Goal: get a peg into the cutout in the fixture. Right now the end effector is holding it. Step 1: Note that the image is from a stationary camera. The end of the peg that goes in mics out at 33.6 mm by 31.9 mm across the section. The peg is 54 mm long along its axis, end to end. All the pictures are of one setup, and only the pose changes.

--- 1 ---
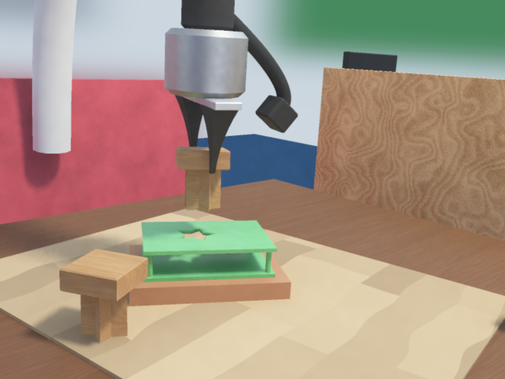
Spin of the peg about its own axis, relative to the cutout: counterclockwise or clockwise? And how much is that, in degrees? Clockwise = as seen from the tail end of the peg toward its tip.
clockwise, 2°
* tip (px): (201, 207)
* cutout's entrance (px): (195, 233)
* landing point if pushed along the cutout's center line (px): (200, 232)
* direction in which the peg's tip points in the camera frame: [-0.03, 0.99, 0.14]

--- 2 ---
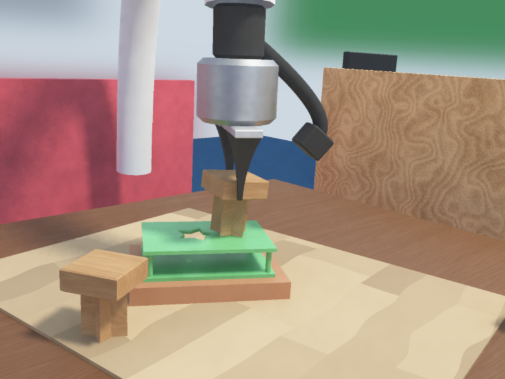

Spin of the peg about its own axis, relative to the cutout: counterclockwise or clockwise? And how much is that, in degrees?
counterclockwise, 17°
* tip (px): (228, 231)
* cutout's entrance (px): (195, 233)
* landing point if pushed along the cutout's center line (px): (228, 233)
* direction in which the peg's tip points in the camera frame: [-0.12, 0.97, 0.23]

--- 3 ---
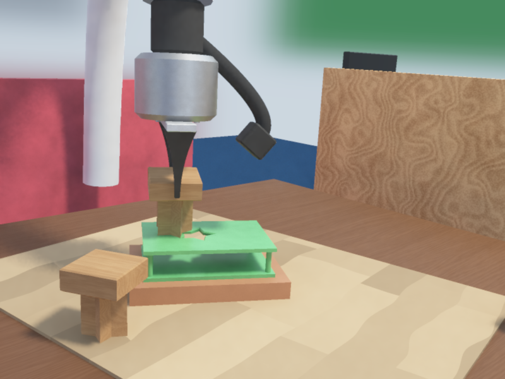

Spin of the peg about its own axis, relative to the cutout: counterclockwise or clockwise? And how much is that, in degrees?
0°
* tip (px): (172, 230)
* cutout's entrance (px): (195, 233)
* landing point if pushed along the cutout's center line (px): (172, 232)
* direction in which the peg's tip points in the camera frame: [-0.07, 0.94, 0.33]

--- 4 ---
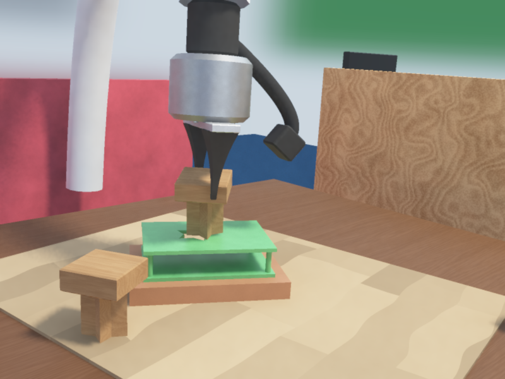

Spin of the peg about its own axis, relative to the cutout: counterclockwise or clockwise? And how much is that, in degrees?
clockwise, 16°
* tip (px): (203, 231)
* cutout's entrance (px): (195, 233)
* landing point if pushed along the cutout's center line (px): (203, 233)
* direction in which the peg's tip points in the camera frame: [-0.04, 0.93, 0.36]

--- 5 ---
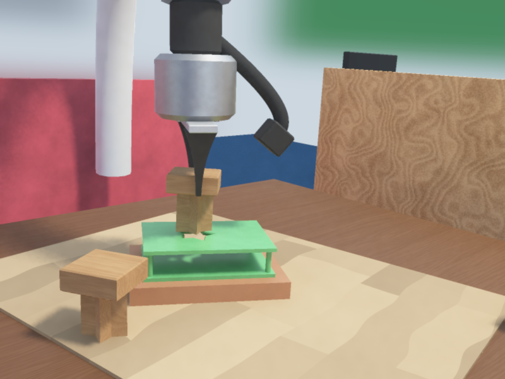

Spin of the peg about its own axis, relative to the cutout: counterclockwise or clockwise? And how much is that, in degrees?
clockwise, 13°
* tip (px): (192, 229)
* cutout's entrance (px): (195, 233)
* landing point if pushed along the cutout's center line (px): (192, 232)
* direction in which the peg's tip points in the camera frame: [-0.06, 0.98, 0.19]

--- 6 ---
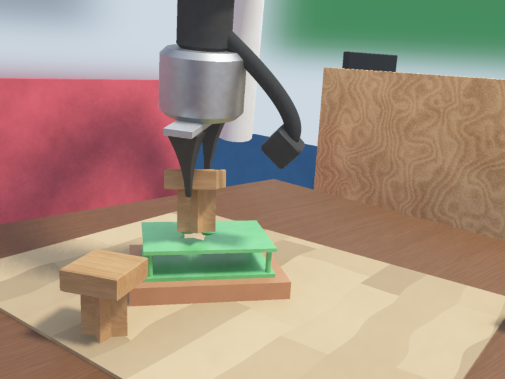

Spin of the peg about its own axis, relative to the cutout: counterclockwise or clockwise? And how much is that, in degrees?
clockwise, 20°
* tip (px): (195, 231)
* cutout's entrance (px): (195, 233)
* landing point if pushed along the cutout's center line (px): (195, 240)
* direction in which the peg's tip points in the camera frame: [-0.01, 1.00, 0.04]

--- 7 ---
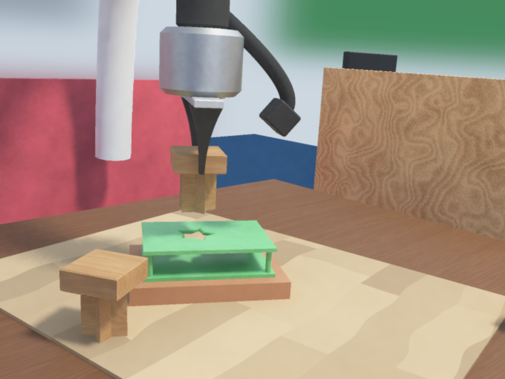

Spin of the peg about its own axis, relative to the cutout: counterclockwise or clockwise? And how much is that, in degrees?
0°
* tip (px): (196, 209)
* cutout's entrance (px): (195, 233)
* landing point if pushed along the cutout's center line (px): (195, 233)
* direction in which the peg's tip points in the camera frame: [-0.05, 0.97, 0.24]
